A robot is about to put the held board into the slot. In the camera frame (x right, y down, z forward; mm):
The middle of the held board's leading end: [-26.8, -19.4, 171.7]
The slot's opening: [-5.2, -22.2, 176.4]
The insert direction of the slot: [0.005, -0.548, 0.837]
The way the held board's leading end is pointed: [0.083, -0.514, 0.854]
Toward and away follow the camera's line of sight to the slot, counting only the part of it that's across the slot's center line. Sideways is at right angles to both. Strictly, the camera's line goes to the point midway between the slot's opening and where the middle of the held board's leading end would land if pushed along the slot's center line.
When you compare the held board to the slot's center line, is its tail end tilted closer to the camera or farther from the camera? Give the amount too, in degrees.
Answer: 1.2 degrees closer

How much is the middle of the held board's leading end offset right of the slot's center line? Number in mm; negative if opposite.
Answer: -21.2

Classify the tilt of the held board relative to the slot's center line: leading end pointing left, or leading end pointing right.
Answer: Right
